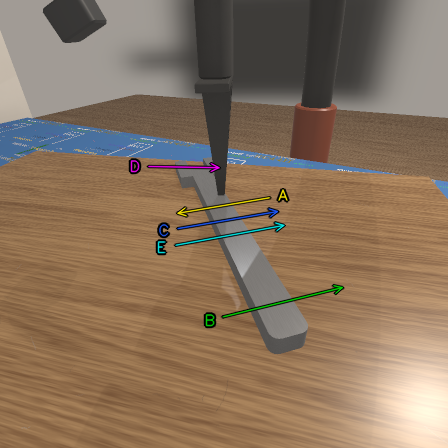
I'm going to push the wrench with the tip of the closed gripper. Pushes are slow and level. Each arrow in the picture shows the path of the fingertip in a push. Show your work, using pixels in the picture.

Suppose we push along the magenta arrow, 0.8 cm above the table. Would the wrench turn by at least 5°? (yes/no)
Center of mass: (219, 209)
Path: (148, 166) to (218, 167)
Looking along the push, its line passes 10.6 cm left of the center of mass.
Pushing on the left turns it clockwise.
Answer: yes
